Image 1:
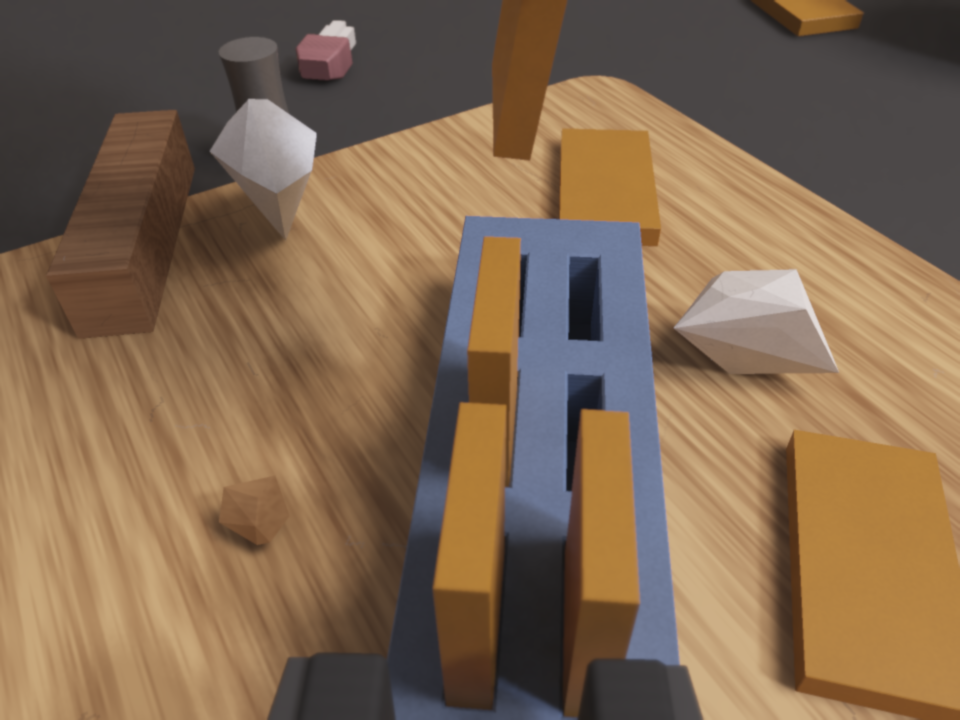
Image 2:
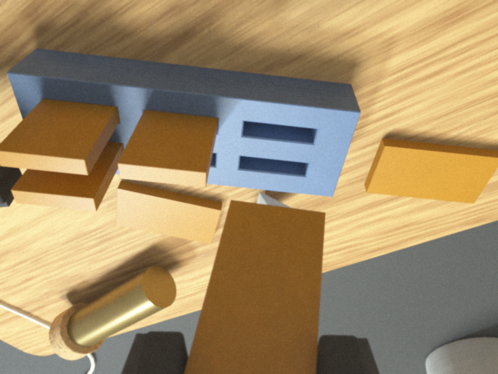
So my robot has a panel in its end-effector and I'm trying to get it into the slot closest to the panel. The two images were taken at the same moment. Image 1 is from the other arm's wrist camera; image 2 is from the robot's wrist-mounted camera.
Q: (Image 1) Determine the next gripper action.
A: Tilt the panel's tail end 8.9° to the left and 7.3° further from the camera, pivoting on its tip. Turn it 5.4° clockwise, as seen from its tail end. Move the panel 1.4 mm further from the camera. Then push it straight in.
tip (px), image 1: [509, 110]
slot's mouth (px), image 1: [509, 291]
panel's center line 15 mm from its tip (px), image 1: [524, 36]
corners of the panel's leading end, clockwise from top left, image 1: [491, 64], [524, 68], [530, 161], [493, 157]
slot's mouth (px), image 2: [279, 133]
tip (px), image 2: [277, 212]
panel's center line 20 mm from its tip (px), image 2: [267, 269]
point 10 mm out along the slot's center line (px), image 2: [279, 147]
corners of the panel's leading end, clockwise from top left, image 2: [230, 199], [325, 211], [322, 224], [231, 212]
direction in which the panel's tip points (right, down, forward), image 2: [0.18, -0.75, 0.64]
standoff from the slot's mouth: 45.5 mm
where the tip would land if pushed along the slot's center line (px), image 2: [275, 132]
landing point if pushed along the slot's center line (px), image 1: [507, 295]
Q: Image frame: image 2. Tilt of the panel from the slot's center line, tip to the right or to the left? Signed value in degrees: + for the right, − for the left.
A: 8.1
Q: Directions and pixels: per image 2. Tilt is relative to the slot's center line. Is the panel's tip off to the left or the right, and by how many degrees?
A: The right, 8.1°
